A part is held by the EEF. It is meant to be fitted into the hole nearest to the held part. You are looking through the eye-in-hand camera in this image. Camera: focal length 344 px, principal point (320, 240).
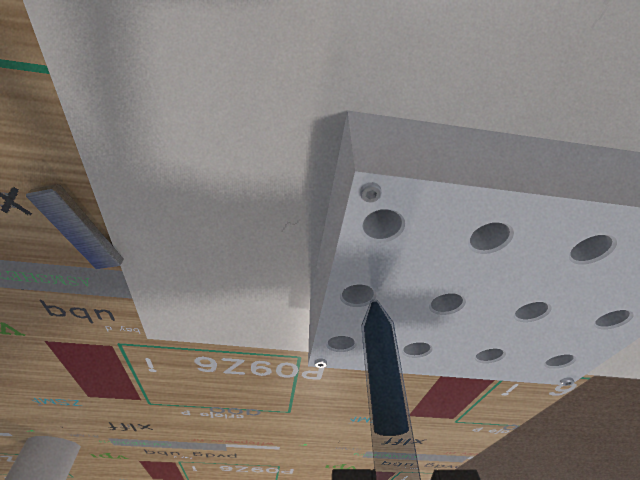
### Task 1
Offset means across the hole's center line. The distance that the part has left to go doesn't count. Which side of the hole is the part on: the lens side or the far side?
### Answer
the far side
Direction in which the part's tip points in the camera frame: [0.01, -0.69, 0.73]
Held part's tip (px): (374, 301)
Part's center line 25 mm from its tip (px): (383, 367)
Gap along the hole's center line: 2 mm
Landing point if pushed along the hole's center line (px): (373, 296)
